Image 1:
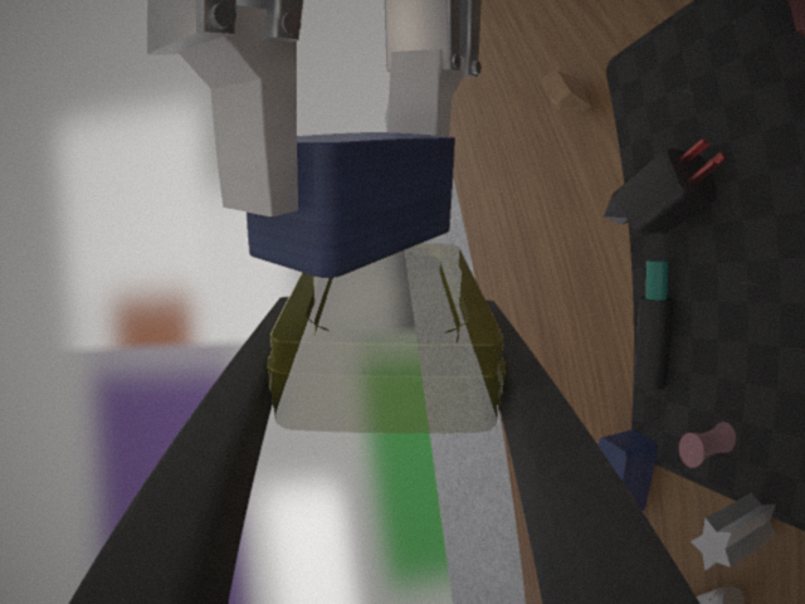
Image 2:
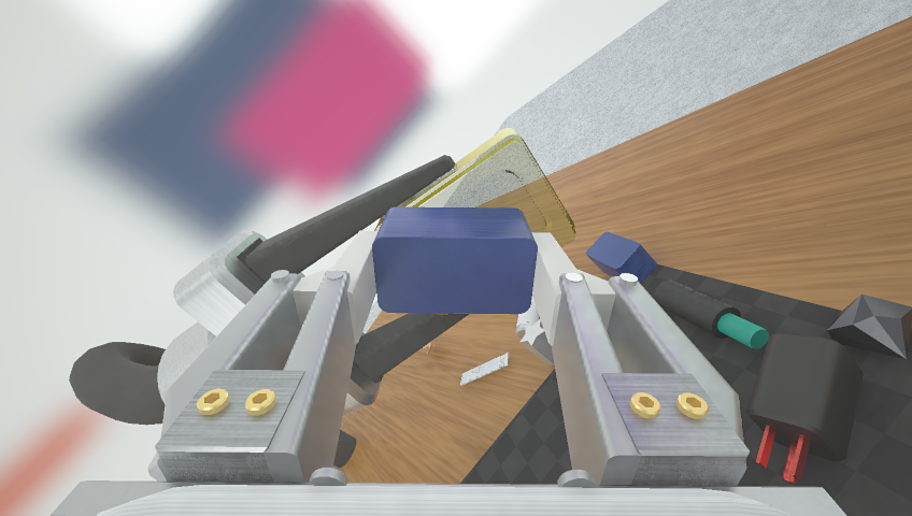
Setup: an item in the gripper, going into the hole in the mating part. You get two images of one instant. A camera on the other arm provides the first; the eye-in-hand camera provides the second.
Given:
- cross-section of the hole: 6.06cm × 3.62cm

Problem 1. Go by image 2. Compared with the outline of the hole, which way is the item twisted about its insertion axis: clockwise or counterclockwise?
It's twisted clockwise.
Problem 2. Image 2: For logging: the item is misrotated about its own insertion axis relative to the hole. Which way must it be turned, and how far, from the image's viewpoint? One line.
counterclockwise 36 degrees
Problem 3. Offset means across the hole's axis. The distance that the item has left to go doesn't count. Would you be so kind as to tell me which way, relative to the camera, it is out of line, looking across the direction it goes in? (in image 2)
Toward the camera
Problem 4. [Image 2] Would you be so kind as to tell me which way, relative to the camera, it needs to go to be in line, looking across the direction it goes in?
Away from the camera
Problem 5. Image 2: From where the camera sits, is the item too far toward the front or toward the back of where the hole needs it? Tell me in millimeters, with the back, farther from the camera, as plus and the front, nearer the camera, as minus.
-4.8 mm
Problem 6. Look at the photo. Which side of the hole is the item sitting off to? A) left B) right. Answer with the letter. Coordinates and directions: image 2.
A
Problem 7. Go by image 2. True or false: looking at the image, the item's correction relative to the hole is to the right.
True
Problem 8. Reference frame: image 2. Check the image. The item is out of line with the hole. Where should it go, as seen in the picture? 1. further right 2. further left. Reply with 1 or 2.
1
